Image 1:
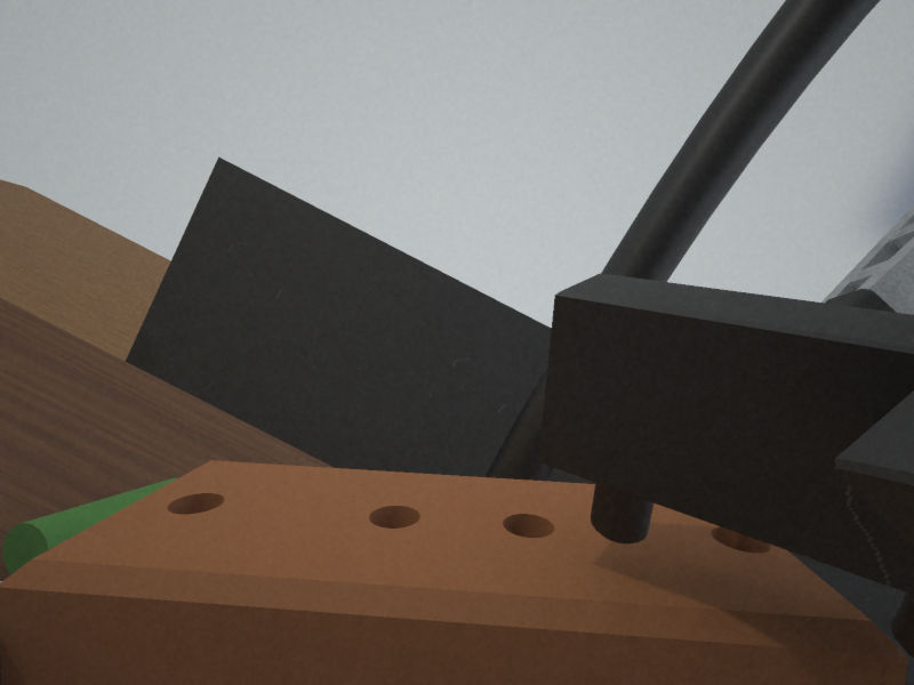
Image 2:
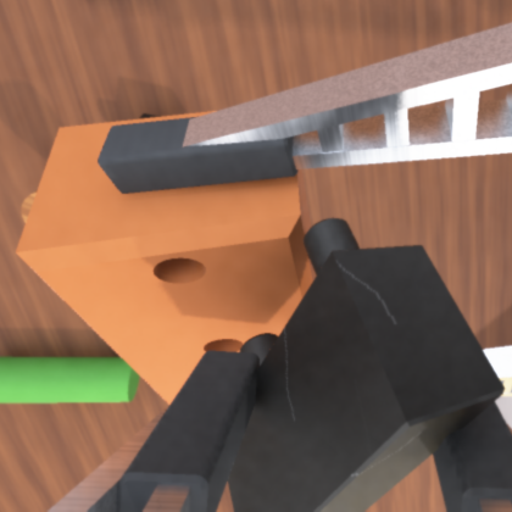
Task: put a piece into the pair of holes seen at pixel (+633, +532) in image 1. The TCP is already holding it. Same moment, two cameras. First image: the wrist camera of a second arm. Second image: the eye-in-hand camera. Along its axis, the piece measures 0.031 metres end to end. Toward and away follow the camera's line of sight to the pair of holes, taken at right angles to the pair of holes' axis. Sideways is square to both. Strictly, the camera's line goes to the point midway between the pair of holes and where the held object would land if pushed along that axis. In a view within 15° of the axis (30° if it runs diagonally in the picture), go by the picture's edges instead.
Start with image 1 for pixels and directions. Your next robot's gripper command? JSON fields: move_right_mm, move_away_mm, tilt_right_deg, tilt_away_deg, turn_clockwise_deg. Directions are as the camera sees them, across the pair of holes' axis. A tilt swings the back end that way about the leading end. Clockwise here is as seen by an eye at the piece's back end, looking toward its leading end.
{"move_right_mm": -14.7, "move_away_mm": 11.1, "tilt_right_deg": -6, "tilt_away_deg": 13, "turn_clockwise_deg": -29}

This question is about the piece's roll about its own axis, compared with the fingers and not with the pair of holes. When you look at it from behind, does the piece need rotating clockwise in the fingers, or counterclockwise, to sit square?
counterclockwise

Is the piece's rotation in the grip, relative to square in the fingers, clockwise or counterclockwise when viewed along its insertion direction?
Clockwise
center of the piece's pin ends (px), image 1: (754, 580)
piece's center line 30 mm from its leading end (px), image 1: (831, 333)
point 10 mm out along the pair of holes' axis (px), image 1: (638, 467)
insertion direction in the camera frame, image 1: [-0.05, 0.99, 0.09]
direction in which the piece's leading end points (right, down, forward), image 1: [-0.04, 0.94, 0.34]
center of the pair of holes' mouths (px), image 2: (204, 313)
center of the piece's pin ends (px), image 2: (288, 292)
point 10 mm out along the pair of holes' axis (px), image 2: (201, 370)
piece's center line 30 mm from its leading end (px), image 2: (356, 484)
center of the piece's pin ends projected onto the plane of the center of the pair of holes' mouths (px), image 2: (287, 276)
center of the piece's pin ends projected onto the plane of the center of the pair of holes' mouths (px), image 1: (752, 603)

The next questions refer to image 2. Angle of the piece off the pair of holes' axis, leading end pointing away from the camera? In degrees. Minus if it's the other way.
3

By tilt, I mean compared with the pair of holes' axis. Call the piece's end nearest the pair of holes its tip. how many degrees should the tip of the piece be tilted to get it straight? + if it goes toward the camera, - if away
+3°
